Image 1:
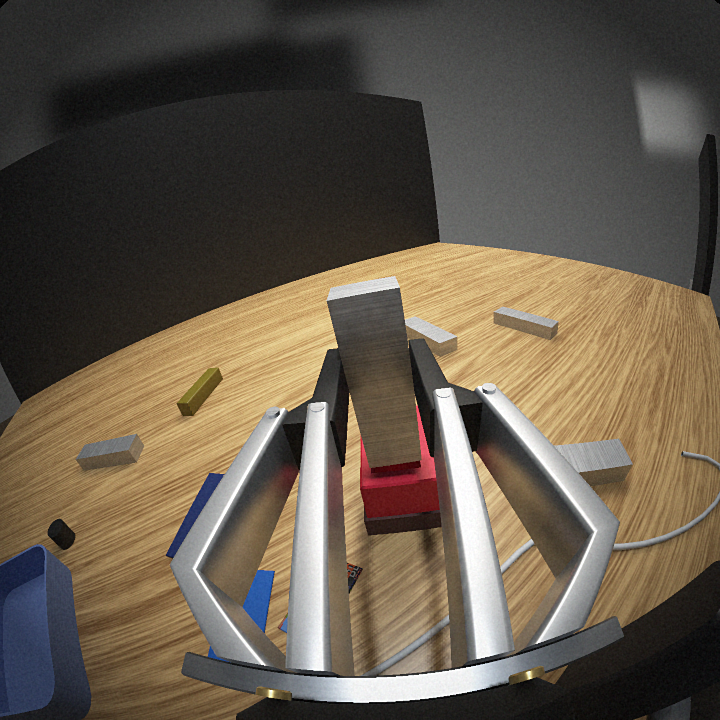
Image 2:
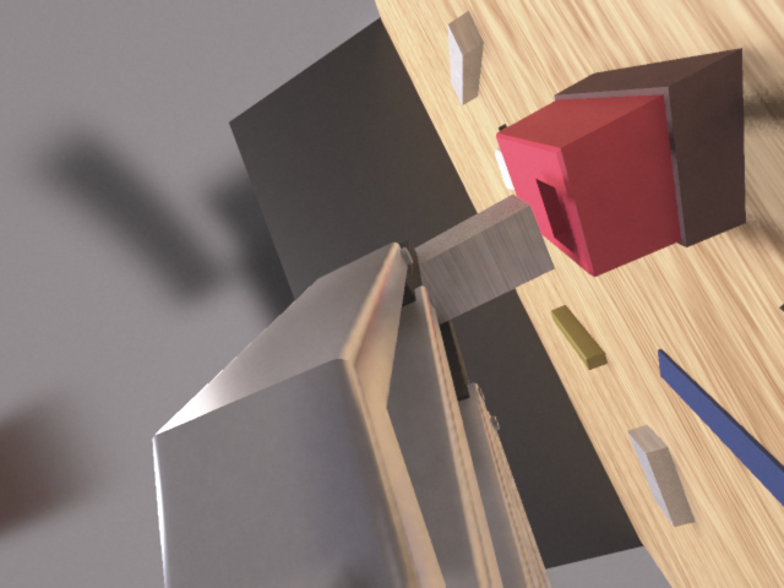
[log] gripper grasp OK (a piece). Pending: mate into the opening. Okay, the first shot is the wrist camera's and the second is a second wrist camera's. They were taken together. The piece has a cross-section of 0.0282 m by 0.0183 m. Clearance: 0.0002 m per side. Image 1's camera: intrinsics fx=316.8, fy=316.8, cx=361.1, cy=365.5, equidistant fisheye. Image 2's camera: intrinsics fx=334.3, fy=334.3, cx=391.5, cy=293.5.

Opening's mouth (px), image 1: (394, 458)
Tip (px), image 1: (394, 452)
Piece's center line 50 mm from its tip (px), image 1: (380, 377)
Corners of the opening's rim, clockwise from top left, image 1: (370, 450), (417, 445), (421, 467), (370, 473)
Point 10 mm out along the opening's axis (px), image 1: (393, 446)
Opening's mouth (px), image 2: (554, 215)
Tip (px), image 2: (533, 230)
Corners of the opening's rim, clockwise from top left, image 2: (535, 177), (555, 187), (574, 254), (554, 237)
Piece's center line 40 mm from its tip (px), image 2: (442, 278)
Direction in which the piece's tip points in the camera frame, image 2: [0.86, -0.45, -0.23]
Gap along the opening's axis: 10 mm
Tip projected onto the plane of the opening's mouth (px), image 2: (559, 218)
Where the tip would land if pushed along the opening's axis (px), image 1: (395, 464)
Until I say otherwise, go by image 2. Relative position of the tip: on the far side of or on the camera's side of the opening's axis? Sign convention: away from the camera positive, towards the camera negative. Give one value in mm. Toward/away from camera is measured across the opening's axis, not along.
-4
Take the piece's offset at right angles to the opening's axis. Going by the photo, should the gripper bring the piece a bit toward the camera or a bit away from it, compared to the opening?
A bit away from the camera, 4 mm.
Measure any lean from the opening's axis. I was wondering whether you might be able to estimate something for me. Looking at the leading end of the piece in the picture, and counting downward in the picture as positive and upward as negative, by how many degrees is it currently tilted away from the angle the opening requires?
-2°
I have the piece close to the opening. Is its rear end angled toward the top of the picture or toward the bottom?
Bottom
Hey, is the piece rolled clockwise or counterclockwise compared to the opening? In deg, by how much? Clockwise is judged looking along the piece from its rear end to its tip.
0°
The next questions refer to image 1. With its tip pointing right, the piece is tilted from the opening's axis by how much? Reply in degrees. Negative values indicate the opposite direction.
2
